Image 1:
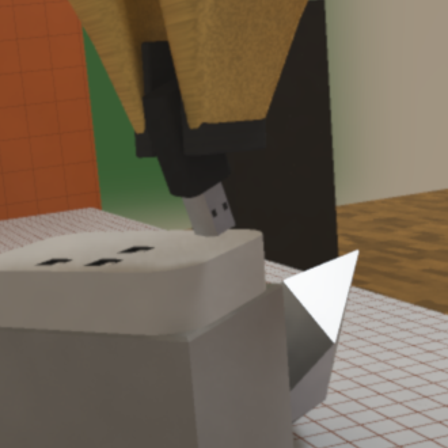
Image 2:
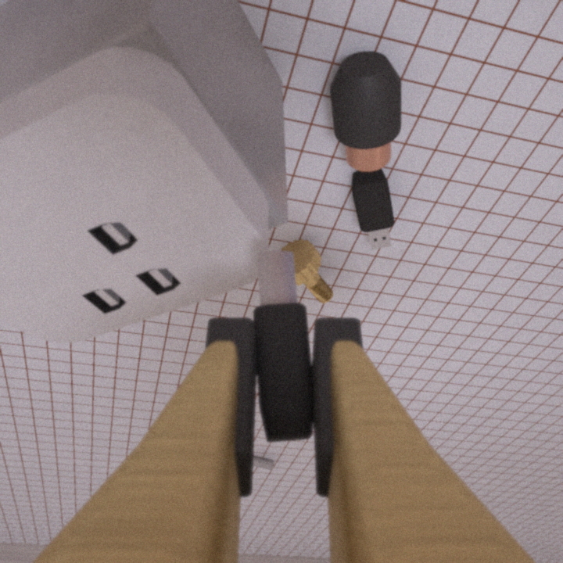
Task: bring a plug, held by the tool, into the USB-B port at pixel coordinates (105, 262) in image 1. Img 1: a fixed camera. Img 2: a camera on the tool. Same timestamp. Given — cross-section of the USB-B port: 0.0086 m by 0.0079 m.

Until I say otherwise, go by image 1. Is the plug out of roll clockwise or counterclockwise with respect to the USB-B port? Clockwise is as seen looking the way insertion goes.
clockwise

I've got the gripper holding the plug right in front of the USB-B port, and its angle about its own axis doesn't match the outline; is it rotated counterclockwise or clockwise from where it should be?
It's rotated 26° clockwise from where it should be.

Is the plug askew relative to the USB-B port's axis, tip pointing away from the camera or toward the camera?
away

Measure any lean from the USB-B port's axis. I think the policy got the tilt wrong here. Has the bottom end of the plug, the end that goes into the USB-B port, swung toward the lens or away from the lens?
away

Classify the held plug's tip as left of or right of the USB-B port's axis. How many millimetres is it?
28.3 mm right

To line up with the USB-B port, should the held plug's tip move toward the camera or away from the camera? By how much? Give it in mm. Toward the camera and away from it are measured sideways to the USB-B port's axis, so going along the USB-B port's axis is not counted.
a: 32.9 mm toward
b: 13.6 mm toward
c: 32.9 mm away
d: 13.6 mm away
d

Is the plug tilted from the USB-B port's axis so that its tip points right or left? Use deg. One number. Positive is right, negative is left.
+14
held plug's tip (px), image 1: (217, 229)
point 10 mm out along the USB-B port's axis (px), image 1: (100, 223)
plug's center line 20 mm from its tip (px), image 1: (190, 153)
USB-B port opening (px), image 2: (159, 280)
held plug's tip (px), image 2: (274, 257)
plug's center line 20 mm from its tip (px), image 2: (282, 352)
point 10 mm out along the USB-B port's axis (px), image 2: (154, 315)
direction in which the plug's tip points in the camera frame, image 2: [-0.08, -0.93, 0.35]
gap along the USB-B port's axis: 7.8 mm
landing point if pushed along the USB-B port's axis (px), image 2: (274, 231)
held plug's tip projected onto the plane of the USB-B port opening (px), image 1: (219, 261)
